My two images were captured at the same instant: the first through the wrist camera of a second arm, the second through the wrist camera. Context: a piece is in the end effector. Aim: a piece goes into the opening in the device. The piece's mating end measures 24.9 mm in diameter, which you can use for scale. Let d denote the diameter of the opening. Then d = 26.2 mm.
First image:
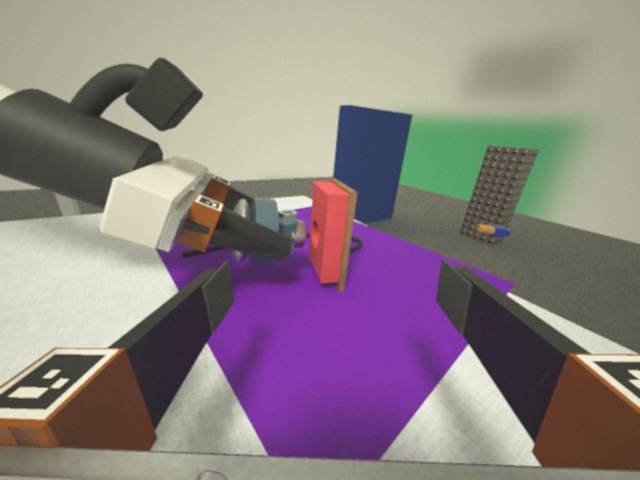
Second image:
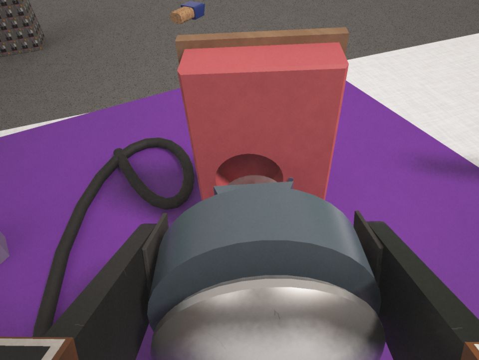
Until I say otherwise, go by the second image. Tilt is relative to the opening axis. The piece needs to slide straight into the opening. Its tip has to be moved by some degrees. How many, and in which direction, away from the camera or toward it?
6 degrees, toward the camera.

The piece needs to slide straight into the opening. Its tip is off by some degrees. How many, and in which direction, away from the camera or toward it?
6 degrees, away from the camera.

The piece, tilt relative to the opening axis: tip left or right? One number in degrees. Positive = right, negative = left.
-3

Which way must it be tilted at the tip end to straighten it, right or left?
right

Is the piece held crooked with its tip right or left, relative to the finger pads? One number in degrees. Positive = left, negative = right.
4
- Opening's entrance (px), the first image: (315, 234)
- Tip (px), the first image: (302, 234)
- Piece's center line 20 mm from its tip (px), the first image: (280, 232)
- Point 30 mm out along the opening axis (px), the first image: (283, 235)
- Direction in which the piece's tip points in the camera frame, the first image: [0.94, 0.04, 0.34]
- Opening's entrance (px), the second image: (249, 180)
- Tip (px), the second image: (252, 201)
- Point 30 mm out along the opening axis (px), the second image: (248, 244)
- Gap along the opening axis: 12.4 mm
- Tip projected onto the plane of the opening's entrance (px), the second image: (252, 177)
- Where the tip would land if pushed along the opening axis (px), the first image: (315, 233)
